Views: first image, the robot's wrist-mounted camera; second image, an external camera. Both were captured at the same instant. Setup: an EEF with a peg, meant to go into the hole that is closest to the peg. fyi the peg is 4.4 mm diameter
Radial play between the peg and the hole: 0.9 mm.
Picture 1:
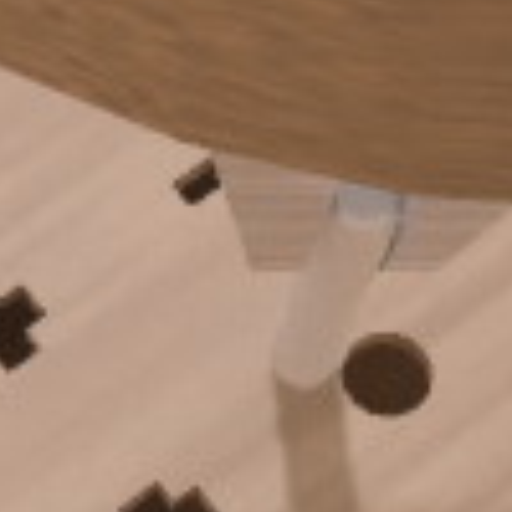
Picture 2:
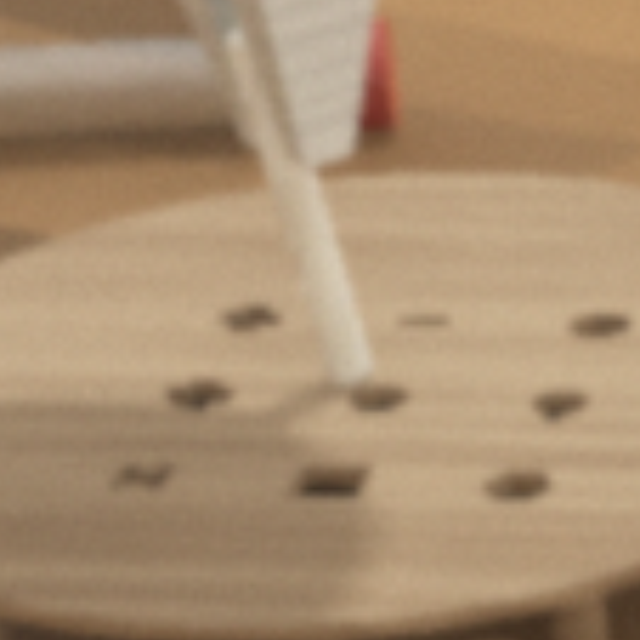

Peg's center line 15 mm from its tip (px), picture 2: (312, 245)
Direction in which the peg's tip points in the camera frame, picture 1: [0.00, 0.15, 0.99]
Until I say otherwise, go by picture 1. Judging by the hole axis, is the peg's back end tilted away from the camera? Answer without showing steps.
No
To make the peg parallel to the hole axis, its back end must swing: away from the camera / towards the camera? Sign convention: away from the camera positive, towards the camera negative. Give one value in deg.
10
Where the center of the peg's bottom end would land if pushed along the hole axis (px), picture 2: (352, 380)
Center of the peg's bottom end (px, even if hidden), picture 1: (303, 357)
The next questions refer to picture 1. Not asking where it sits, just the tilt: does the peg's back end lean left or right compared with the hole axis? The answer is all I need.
Right
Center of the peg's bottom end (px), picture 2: (351, 376)
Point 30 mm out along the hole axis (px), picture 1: (447, 161)
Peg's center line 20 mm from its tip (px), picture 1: (332, 279)
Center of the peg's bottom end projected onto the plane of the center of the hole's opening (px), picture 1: (302, 360)
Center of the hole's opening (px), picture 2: (378, 398)
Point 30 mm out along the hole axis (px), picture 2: (341, 109)
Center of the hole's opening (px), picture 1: (387, 374)
